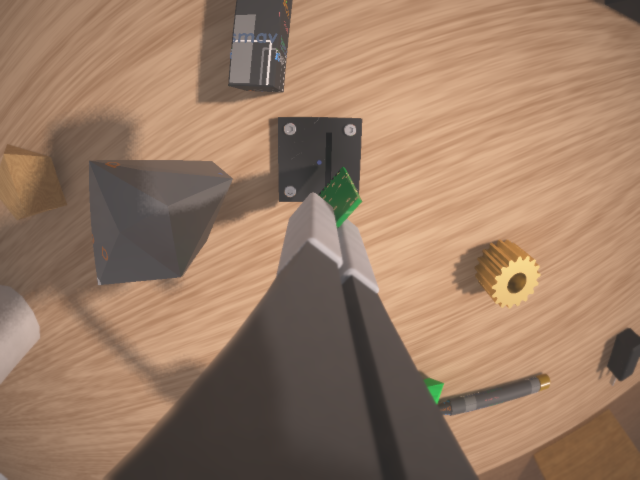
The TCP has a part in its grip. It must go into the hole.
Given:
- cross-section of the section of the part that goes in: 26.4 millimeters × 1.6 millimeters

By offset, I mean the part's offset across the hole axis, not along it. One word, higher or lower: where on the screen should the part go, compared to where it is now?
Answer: higher

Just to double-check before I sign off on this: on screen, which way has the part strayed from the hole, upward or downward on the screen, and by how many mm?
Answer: Downward, 9.8 mm

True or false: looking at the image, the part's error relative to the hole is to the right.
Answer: False

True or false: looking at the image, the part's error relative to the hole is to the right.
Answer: False

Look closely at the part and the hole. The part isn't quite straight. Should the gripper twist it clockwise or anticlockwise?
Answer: anticlockwise

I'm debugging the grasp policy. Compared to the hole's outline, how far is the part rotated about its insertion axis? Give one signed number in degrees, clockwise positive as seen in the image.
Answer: 39°

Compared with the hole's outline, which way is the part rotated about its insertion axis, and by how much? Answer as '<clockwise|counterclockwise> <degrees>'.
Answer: clockwise 39
